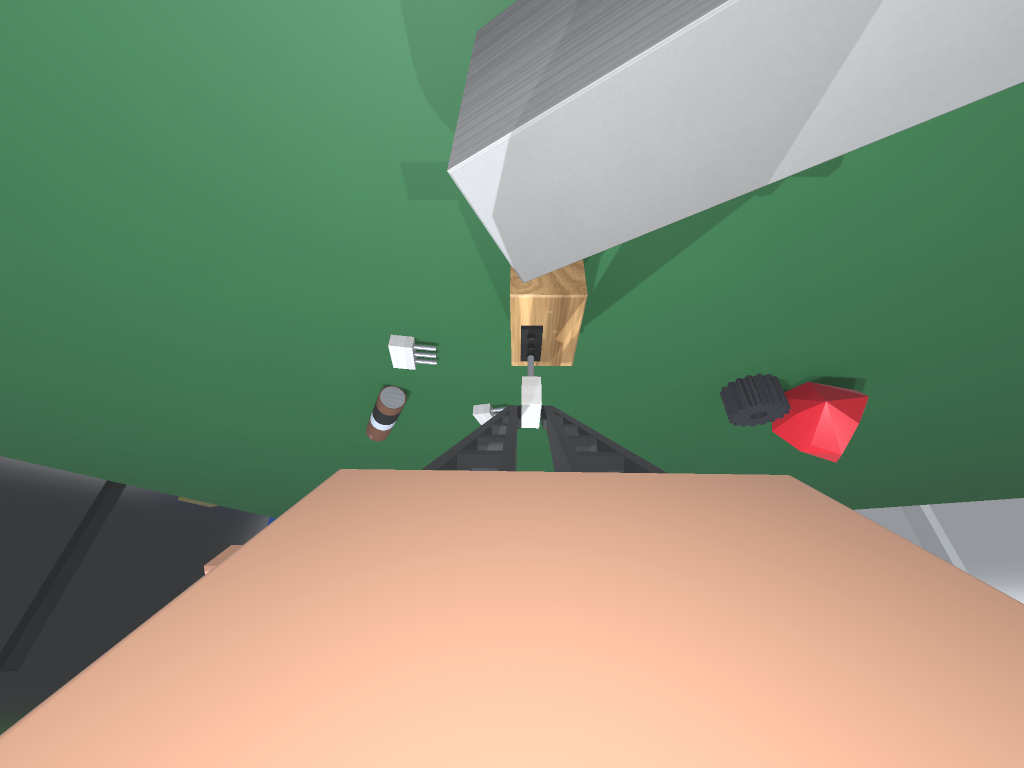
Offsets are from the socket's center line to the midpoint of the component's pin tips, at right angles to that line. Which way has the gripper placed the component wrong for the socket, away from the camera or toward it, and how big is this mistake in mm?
Away from the camera, 5 mm.
